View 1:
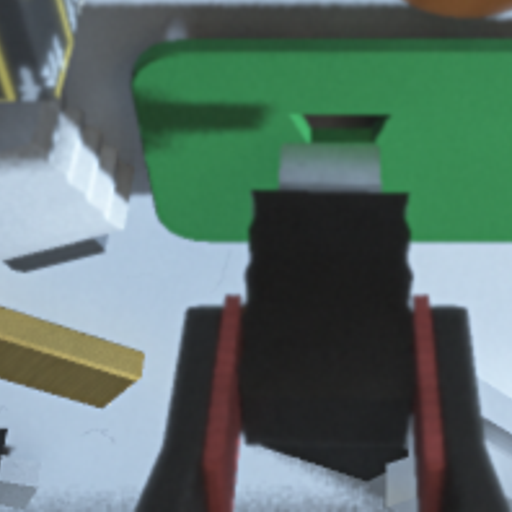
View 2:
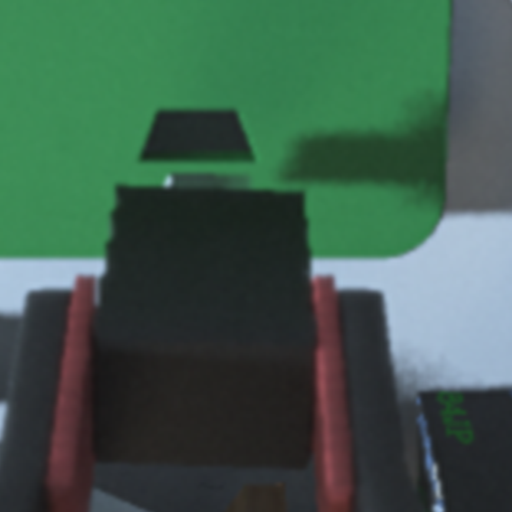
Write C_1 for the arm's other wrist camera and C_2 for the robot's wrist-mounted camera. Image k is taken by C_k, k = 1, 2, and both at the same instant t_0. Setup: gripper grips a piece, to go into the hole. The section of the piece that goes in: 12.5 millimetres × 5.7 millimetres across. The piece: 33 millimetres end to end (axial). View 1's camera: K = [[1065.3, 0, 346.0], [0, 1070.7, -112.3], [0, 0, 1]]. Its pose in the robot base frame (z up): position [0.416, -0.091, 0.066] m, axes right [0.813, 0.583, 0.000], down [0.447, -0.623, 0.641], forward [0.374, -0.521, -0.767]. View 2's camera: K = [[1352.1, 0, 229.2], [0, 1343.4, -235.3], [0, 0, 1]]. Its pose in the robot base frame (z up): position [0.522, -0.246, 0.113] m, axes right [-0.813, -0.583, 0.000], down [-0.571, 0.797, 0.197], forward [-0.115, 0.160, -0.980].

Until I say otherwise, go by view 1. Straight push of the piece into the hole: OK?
Not yet. Twist the piece 2 degrees anticlockwise, as seen from its back end. Move the piece 1.4 mm to the right and 3.4 mm away from the viewer. Then guide it straight in.

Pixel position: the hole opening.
x=340, y=129

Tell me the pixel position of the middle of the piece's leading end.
x=330, y=156

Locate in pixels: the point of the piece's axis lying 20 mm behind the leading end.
x=327, y=303

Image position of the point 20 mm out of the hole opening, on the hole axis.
x=340, y=264

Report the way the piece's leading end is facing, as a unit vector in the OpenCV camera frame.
[0.00, -0.64, 0.77]

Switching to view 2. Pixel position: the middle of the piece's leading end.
x=209, y=197

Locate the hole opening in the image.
x=198, y=136

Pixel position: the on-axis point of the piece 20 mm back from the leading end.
x=206, y=308

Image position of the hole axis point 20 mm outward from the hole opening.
x=193, y=233

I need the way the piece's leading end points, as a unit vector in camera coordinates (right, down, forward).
[0.00, -0.20, 0.98]

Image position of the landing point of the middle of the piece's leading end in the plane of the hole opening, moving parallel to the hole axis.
x=210, y=165

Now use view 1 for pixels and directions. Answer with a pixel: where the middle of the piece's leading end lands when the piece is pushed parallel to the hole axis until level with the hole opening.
x=330, y=113
